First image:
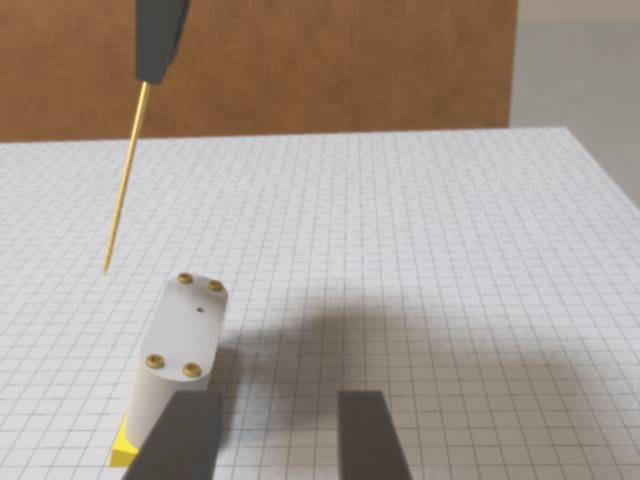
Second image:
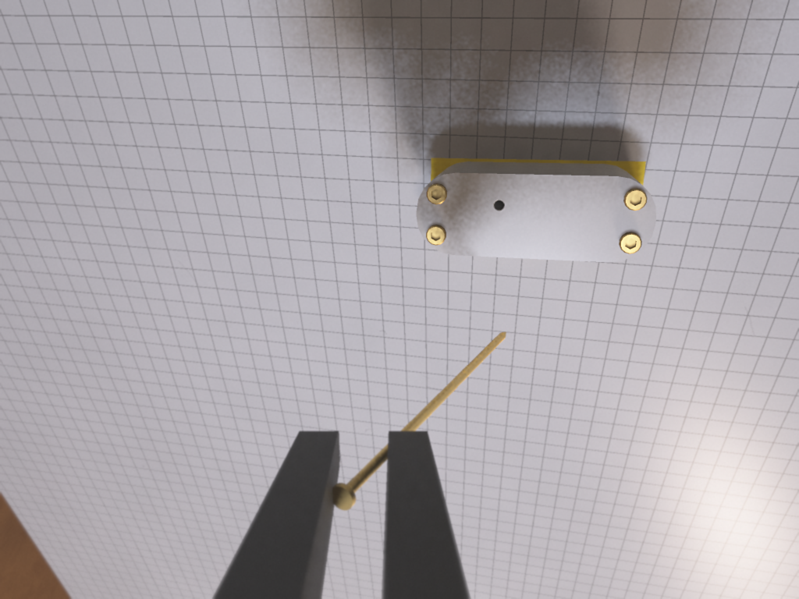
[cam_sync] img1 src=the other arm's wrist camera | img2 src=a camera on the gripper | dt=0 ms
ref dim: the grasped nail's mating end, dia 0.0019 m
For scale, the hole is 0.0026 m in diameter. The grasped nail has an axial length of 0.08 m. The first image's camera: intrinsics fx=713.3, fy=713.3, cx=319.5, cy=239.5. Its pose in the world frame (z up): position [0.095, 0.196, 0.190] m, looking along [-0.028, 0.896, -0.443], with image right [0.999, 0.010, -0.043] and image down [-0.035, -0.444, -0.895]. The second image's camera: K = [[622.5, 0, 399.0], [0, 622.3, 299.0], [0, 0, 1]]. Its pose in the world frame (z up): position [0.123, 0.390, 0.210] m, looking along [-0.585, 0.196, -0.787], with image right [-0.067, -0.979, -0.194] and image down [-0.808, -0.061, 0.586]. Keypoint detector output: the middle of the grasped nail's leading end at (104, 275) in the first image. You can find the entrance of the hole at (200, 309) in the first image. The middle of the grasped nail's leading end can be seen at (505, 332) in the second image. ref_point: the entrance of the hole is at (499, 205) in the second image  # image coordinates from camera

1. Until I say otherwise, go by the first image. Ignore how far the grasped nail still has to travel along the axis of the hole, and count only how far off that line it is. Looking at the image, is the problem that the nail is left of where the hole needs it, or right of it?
It's left of it.
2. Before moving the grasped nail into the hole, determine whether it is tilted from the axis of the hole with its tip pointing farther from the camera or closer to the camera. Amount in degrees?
16 degrees closer
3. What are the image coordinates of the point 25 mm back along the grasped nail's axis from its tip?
(120, 200)
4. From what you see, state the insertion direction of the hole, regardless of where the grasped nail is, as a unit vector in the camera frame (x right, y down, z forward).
[-0.27, 0.86, 0.43]
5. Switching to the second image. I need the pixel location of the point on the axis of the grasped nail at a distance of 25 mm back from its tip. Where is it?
(470, 367)
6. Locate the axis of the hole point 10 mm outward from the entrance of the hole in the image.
(496, 212)
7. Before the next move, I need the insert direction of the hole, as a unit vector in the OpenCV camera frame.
[0.21, -0.31, 0.93]
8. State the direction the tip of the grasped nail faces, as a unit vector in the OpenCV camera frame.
[0.46, -0.28, 0.84]
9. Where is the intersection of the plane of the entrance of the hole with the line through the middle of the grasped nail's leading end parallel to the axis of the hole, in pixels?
(506, 323)
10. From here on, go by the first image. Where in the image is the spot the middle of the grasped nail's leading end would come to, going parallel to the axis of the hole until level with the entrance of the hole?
(101, 292)
